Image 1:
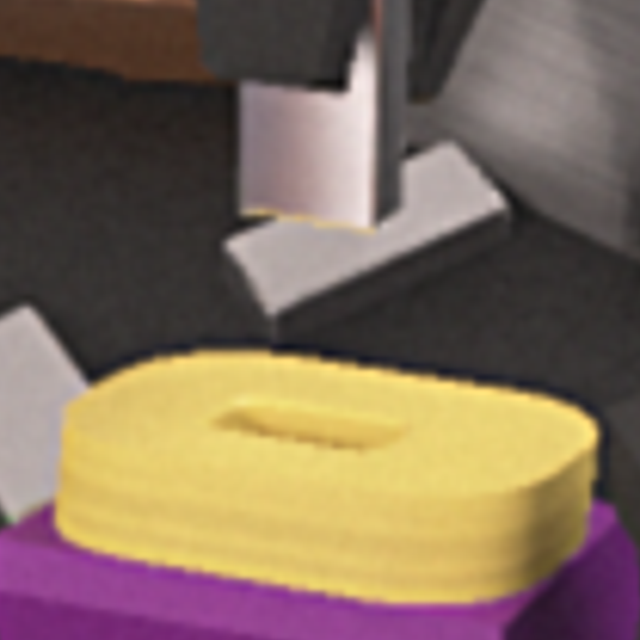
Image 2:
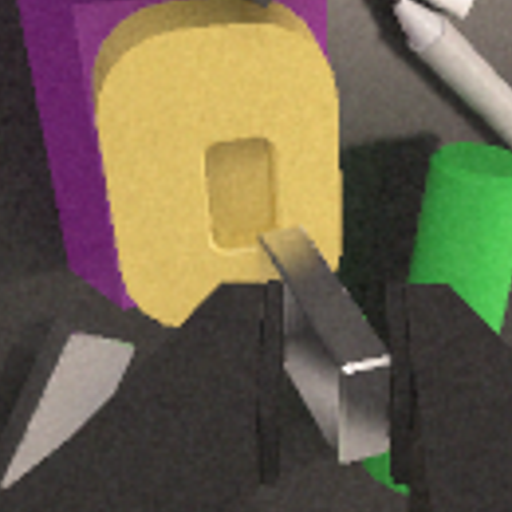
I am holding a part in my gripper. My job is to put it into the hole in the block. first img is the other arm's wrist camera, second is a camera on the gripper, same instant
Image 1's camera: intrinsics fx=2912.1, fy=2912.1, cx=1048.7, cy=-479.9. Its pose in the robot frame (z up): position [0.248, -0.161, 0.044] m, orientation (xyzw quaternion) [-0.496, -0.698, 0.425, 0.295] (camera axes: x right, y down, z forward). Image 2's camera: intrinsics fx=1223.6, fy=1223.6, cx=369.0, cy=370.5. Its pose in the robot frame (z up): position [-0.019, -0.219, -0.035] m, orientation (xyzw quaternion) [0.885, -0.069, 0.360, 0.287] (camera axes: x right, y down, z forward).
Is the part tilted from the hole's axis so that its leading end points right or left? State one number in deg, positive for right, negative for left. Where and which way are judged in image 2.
-8
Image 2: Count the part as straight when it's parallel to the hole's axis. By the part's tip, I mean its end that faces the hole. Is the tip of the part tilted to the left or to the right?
The tip is tilted to the left.
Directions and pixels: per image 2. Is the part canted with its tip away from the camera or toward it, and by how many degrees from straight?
Tip toward the camera, 2°
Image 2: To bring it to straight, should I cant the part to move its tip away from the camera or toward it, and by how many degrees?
Tip away from the camera, 2°
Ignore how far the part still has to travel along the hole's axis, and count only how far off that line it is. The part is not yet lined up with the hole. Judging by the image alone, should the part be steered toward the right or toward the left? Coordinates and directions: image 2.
Toward the left
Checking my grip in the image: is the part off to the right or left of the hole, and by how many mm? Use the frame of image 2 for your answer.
Right, 1.7 mm
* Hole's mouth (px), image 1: (307, 423)
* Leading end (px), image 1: (320, 212)
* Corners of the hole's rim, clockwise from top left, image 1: (197, 423), (245, 395), (414, 423), (372, 451)
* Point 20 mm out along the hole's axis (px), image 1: (327, 211)
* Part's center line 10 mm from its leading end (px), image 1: (323, 109)
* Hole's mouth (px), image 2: (242, 197)
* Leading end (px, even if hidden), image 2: (280, 274)
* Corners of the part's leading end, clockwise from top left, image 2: (259, 234), (298, 227), (299, 311), (262, 319)
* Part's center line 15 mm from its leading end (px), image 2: (320, 339)
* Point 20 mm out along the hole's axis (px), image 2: (266, 275)
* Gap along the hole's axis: 20.3 mm
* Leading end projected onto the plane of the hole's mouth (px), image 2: (254, 196)
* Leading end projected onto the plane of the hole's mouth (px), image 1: (299, 428)
